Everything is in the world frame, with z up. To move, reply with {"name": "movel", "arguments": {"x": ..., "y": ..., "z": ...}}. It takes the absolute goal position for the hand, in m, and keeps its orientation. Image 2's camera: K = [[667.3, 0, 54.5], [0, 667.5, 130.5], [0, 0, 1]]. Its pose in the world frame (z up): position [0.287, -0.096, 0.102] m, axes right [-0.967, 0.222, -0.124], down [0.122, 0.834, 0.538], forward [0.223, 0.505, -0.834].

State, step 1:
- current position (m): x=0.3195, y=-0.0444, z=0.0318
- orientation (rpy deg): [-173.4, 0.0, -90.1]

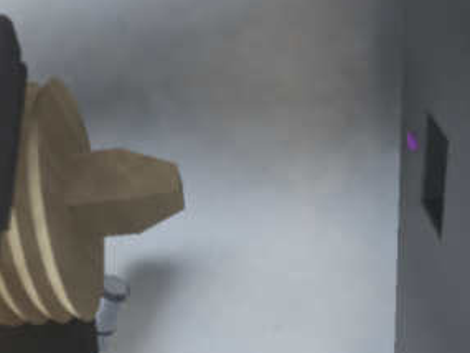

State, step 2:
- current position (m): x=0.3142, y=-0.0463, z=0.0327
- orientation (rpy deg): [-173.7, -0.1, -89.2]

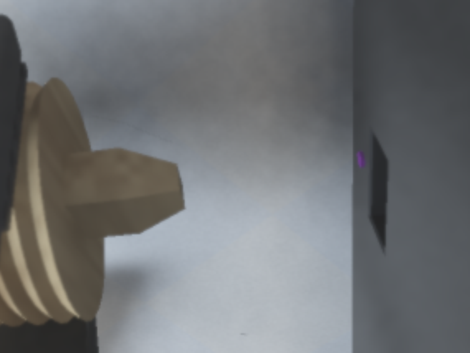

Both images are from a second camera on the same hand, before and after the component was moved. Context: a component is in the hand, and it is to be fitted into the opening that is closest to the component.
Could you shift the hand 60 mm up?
{"name": "movel", "arguments": {"x": 0.3142, "y": -0.0463, "z": 0.0927}}
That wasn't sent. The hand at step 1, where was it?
x=0.3195, y=-0.0444, z=0.0318
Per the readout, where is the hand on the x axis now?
0.3142 m
